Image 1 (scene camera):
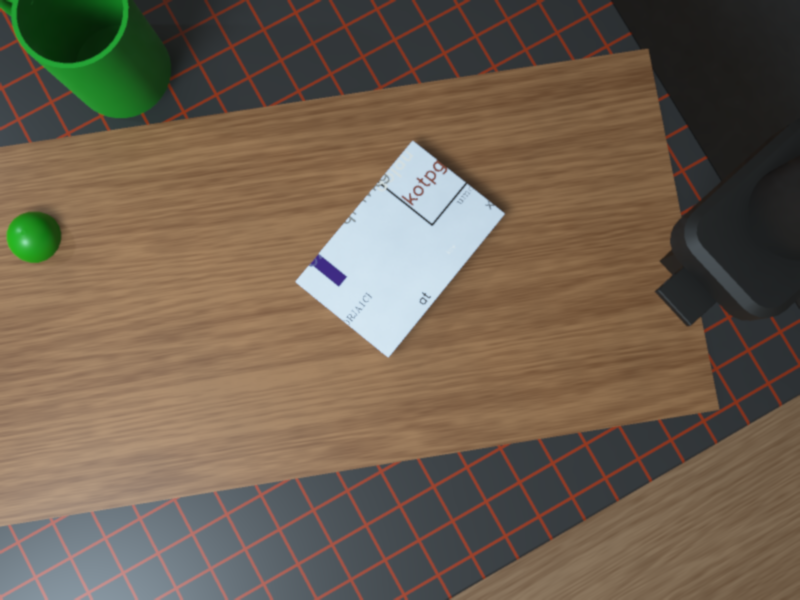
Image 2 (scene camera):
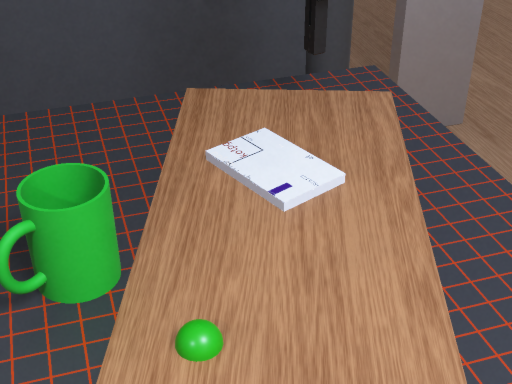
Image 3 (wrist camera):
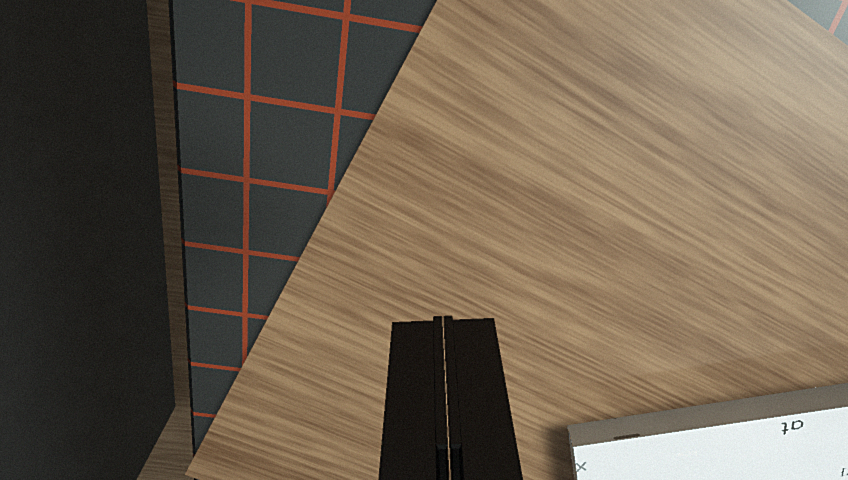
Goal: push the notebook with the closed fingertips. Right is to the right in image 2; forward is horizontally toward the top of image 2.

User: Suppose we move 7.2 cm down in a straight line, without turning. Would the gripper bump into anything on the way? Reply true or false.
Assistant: true
